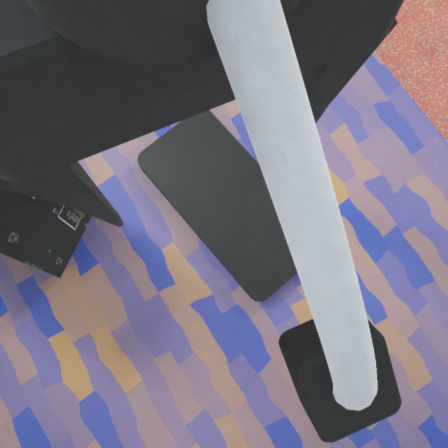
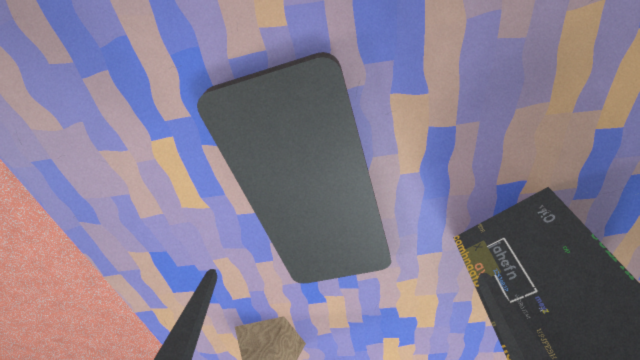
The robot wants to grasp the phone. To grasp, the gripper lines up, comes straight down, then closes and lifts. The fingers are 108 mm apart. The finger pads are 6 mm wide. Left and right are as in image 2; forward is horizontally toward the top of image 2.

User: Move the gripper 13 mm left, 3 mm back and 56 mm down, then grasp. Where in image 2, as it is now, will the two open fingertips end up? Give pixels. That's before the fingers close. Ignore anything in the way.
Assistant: (222, 194) and (414, 196)

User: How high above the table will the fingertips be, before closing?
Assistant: 4 mm

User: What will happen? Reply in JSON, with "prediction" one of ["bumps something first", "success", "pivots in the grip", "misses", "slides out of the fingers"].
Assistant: {"prediction": "success"}
